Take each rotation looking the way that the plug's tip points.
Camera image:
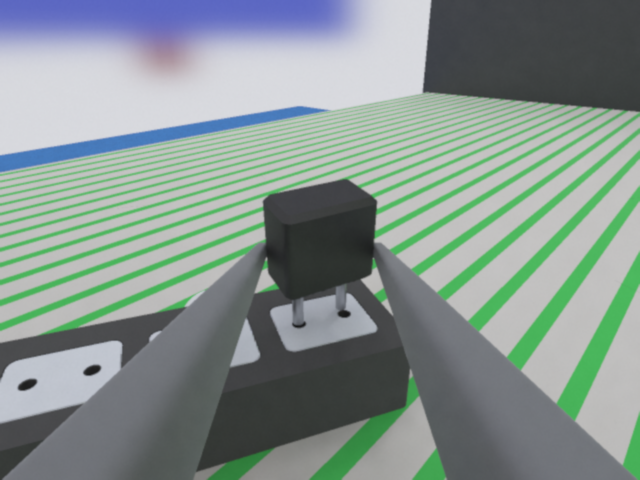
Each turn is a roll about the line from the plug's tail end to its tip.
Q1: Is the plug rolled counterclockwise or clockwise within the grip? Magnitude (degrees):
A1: counterclockwise, 27°
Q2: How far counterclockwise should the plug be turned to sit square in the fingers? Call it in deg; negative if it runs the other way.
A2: -27
